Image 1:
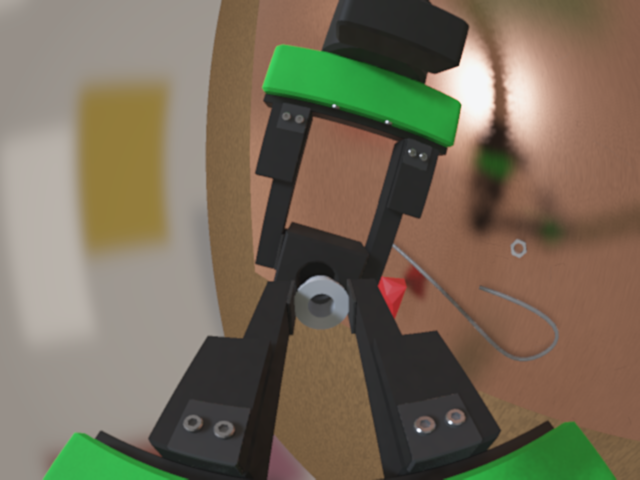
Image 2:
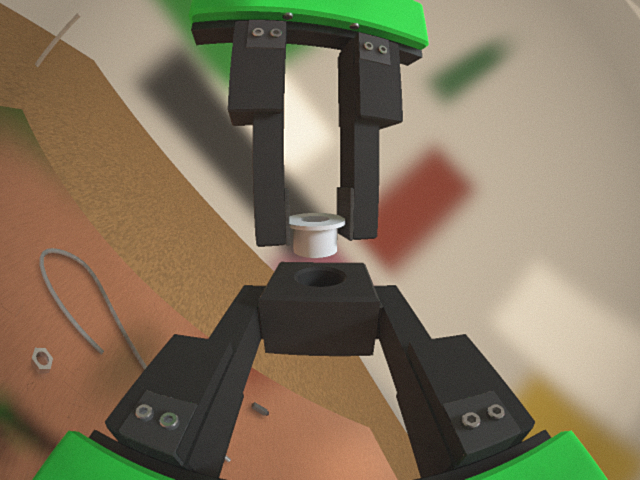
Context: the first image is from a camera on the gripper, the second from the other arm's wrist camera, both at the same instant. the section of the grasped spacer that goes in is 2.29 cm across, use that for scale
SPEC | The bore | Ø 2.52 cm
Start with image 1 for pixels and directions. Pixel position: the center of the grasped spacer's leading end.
(320, 293)

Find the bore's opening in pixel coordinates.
(317, 281)

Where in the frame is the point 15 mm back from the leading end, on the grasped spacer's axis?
(321, 304)

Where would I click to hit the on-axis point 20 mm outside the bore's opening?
(316, 295)

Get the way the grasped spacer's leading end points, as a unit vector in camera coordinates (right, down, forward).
[-0.03, -0.21, 0.98]

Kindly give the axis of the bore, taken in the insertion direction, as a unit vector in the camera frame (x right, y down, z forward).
[0.00, -0.26, 0.97]

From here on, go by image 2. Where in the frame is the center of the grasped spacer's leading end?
(315, 249)

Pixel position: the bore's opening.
(320, 275)

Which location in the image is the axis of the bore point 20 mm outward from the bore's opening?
(320, 239)

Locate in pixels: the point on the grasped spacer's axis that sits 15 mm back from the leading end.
(314, 222)

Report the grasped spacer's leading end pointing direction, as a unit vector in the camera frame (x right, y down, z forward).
[0.01, 0.95, 0.30]

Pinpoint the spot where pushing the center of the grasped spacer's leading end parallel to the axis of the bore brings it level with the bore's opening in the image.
(315, 274)

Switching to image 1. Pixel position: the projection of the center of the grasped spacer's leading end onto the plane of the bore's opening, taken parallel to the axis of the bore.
(320, 283)

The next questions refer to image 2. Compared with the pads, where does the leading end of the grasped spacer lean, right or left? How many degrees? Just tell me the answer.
right, 2 degrees

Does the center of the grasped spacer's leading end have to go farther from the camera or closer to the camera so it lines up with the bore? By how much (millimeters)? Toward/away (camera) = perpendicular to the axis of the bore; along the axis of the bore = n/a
closer, 1.3 mm

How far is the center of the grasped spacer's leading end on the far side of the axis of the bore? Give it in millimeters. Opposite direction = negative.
1.3

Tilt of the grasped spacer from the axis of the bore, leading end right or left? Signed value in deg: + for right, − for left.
1

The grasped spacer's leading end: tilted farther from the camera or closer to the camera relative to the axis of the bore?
farther

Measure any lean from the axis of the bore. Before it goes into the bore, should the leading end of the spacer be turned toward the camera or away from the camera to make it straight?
toward

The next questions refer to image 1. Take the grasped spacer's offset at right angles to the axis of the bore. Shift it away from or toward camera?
Toward
